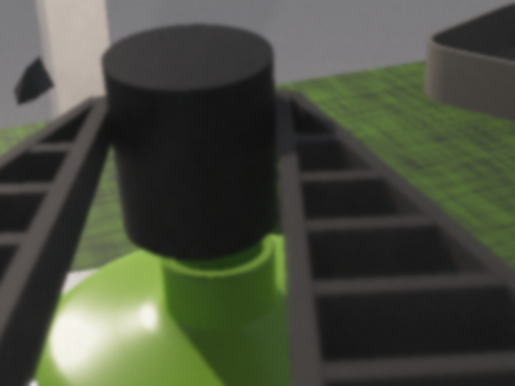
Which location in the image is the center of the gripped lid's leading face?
(202, 217)

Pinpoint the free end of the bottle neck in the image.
(217, 246)

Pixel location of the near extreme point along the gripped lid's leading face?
(205, 262)

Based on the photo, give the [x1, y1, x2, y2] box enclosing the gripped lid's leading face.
[123, 178, 279, 262]

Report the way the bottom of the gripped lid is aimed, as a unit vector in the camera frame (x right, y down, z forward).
[0.00, 0.87, 0.49]

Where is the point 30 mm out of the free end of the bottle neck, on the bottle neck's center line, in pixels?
(205, 60)

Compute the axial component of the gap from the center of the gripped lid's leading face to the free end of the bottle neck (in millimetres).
8 mm

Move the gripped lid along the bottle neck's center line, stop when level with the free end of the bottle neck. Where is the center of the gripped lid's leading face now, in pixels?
(205, 265)

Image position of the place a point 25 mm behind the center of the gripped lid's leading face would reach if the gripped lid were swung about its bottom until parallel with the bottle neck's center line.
(189, 50)

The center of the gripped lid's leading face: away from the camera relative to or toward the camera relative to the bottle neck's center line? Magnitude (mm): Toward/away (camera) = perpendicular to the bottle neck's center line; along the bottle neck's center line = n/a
Toward, 5 mm

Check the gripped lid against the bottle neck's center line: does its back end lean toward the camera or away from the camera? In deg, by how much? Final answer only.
Toward, 5.2 deg

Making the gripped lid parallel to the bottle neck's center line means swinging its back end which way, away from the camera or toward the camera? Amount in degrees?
Away, 5.2 deg

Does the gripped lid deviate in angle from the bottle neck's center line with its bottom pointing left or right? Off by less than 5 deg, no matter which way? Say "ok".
ok

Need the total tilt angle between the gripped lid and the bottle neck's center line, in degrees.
5.2 deg
